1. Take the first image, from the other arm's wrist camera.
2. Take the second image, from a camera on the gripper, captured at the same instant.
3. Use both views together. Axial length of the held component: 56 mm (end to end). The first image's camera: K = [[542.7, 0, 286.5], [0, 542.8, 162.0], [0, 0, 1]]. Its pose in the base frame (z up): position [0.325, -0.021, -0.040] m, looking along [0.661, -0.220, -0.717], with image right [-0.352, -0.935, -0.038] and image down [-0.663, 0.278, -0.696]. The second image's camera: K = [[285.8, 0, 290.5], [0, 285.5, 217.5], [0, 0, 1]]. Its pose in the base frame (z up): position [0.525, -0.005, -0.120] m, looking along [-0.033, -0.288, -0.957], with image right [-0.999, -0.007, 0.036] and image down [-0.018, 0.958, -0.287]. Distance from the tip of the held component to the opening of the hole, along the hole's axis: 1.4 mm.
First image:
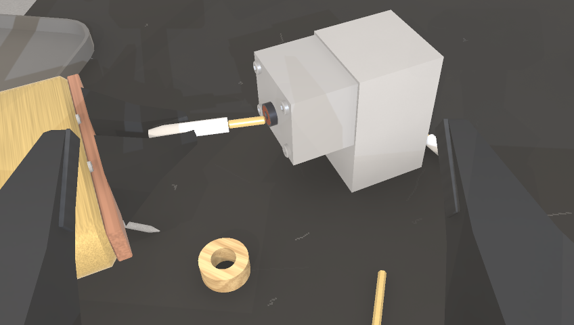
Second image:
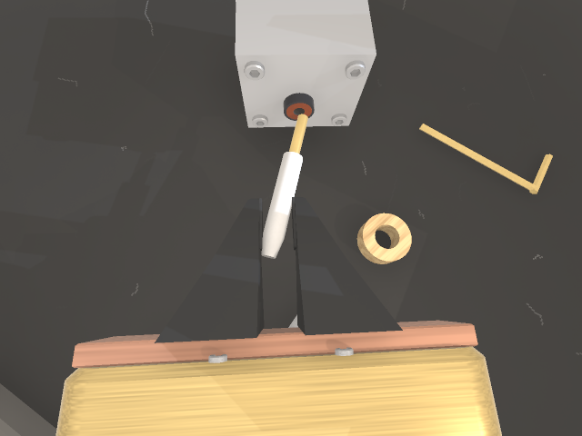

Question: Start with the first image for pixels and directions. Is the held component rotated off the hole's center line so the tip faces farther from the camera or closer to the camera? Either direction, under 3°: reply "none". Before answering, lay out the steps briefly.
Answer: If it were straight, the held component would be seen about 76° from end-on
It's seen about 88° from end-on
Its back end leans 88 - 76 = 12° farther from the camera, so its tip points closer to the camera
=> closer
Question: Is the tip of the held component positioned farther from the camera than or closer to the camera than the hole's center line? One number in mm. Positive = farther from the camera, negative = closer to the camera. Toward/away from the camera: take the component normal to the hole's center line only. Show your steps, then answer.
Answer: The first image: tip at (265, 119), hole at (266, 115)
The second image: tip at (303, 116), hole at (299, 111)
Let g be the gap along the axis, d the offset away from the first image's camera, and s the offset downward in the first image
s ≈ 1.8 mm
In the first image it looks 1.2 mm out along the axis: 0.97 g + 0.24 d = 1.2
In the second image it looks 1.5 mm across the axis (right is positive): -0.8 d + 0.6 s = 1.5
Solving: g = 1.4 mm, d = -0.5 mm
=> -0.5
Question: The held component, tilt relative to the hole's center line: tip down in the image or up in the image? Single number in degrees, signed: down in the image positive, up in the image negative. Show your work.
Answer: Tip at (265, 119)
50 mm back along its center line: (161, 133)
If it were straight, that would be at (164, 151)
The difference has a component of 18.6 px up in the image
At about 2.14 px/mm, that's 18.6 / 2.14 = 8.7 mm
Its back end leans asin(8.7 / 50) = 10° that way, so its tip points down in the image
=> 10
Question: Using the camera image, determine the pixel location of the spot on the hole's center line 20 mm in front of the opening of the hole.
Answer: (227, 127)
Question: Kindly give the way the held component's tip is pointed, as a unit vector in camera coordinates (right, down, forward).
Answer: [0.99, -0.13, 0.07]
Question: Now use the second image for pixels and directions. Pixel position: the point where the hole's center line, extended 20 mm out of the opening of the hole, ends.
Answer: (301, 158)
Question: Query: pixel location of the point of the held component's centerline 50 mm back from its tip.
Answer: (272, 240)
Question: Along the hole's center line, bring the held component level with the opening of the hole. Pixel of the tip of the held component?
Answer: (303, 113)
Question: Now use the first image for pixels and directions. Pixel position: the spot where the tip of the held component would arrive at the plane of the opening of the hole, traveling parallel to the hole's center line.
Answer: (267, 118)
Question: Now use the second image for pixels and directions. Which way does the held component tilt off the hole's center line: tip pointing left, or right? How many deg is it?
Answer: right, 15°
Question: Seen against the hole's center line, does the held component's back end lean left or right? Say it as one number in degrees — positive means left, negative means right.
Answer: 15
